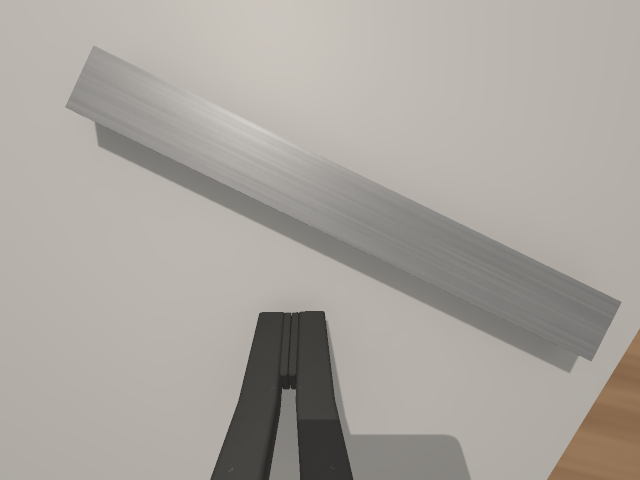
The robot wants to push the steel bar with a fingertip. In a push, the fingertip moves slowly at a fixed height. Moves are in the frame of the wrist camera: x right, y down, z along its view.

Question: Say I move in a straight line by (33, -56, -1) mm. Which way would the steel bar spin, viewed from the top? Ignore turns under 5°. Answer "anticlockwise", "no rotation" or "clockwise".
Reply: anticlockwise

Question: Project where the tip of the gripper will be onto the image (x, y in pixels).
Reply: (390, 154)

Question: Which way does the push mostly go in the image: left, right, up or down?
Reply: up

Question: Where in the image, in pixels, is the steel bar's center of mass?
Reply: (343, 206)

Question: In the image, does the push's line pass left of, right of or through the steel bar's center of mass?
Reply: Right of it
